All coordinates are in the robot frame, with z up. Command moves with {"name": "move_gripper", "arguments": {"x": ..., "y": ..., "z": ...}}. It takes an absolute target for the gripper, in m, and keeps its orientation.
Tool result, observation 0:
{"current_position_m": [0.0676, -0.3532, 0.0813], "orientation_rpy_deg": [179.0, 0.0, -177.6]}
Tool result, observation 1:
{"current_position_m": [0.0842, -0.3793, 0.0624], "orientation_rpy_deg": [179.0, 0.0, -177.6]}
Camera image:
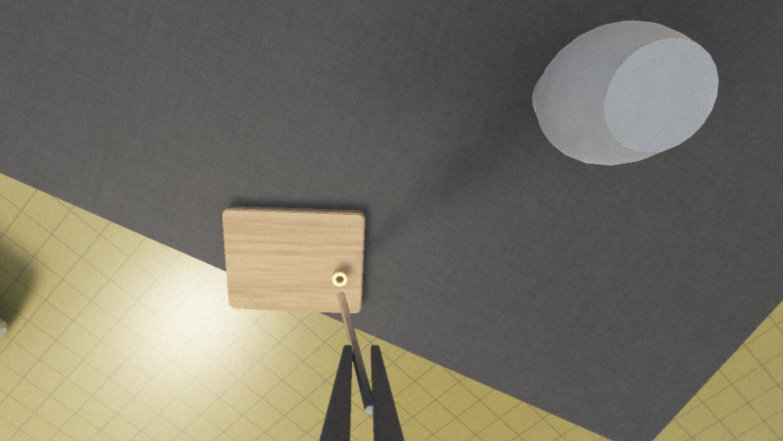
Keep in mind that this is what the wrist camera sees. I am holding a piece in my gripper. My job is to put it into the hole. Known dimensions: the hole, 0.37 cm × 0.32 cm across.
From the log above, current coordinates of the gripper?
[0.0842, -0.3793, 0.0624]

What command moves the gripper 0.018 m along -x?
{"name": "move_gripper", "arguments": {"x": 0.0662, "y": -0.3793, "z": 0.0624}}

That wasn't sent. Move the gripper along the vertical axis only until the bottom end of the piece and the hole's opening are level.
{"name": "move_gripper", "arguments": {"x": 0.0842, "y": -0.3793, "z": 0.0509}}

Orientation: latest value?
[179.0, 0.0, -177.6]
